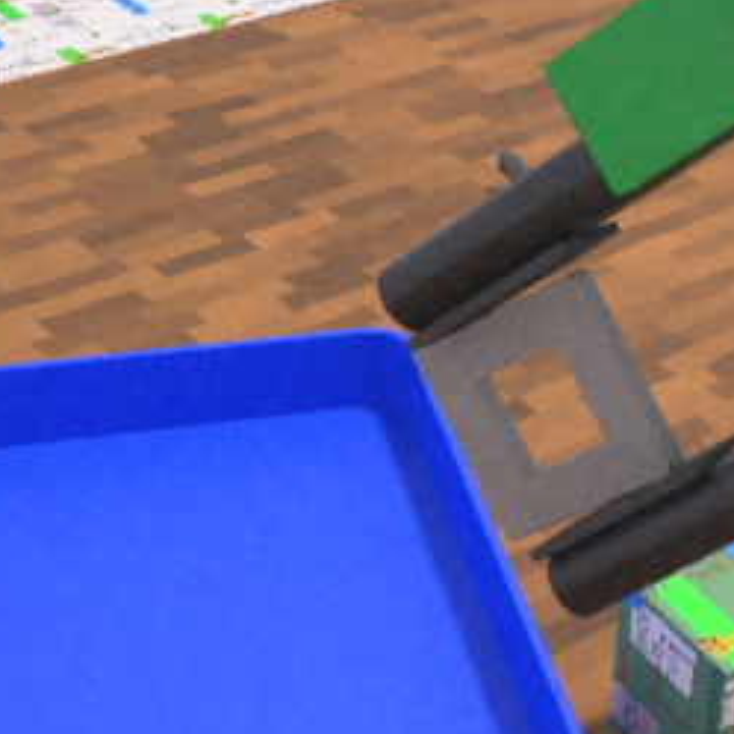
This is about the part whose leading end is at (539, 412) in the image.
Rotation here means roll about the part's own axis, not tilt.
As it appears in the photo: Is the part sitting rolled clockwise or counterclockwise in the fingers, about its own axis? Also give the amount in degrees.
4.3° clockwise

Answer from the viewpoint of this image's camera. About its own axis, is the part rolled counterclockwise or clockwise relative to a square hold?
Clockwise

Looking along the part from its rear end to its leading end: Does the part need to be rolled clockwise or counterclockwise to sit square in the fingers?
Clockwise
